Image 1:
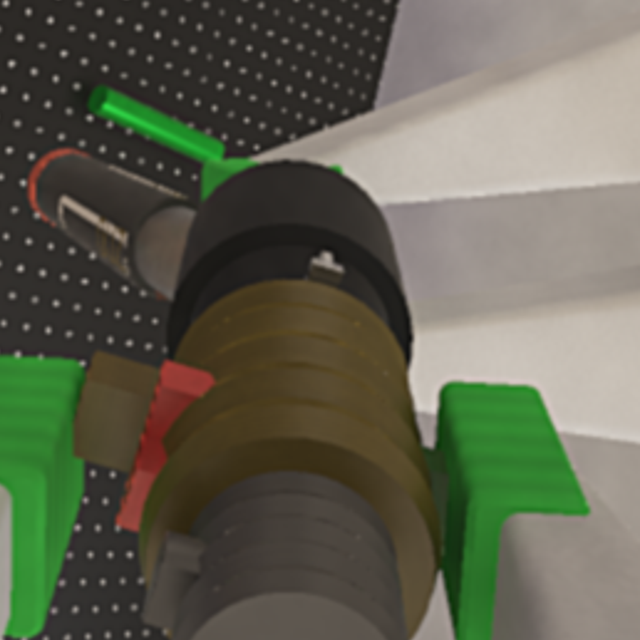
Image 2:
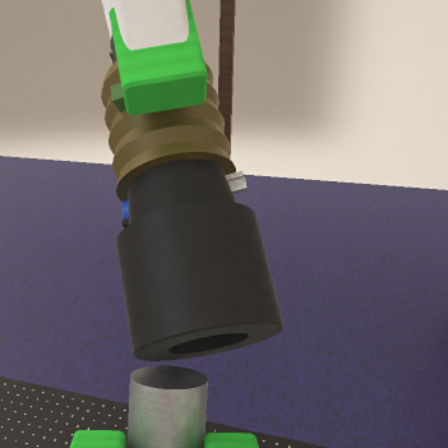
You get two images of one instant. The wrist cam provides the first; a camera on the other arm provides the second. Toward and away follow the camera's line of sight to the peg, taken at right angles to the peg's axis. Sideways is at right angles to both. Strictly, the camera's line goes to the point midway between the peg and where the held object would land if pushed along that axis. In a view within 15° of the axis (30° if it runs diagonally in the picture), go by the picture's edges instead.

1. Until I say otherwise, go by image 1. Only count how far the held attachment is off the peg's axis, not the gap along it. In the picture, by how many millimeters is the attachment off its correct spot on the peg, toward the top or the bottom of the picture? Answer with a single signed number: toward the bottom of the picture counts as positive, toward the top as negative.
-5.5 mm
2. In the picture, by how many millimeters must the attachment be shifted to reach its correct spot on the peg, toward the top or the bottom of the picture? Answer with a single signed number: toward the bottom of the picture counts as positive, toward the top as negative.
+5.5 mm
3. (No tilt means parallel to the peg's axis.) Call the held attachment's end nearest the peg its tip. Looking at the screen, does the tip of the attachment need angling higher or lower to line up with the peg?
Lower
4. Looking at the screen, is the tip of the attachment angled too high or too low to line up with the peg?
Too high
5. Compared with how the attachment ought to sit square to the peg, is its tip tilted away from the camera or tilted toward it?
Away from the camera
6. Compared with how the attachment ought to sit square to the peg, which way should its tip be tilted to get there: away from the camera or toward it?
Toward it
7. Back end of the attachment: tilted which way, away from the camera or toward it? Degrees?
Toward the camera, 16°
